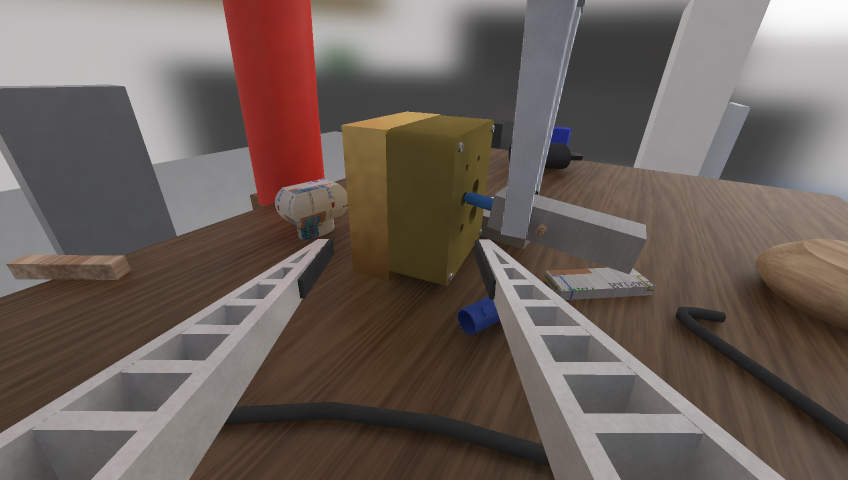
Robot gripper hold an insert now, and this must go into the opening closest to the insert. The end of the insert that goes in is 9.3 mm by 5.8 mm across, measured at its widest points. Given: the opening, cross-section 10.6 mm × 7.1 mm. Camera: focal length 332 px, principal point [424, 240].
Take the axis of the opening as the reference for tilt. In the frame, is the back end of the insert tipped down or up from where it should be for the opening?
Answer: down

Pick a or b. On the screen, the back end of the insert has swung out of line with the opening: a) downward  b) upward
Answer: a

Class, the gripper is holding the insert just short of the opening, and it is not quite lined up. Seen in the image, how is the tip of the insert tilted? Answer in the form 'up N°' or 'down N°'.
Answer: up 7°

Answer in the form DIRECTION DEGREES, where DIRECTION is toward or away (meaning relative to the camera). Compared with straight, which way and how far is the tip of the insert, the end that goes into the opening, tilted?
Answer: away 5

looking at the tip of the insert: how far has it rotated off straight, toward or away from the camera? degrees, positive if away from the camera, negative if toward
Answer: +5°

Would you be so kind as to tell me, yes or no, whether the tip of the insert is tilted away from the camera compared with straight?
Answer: Yes

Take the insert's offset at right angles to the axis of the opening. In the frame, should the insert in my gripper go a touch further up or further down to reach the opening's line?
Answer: down

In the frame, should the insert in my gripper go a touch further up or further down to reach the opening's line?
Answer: down

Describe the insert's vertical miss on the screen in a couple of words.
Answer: Too far up
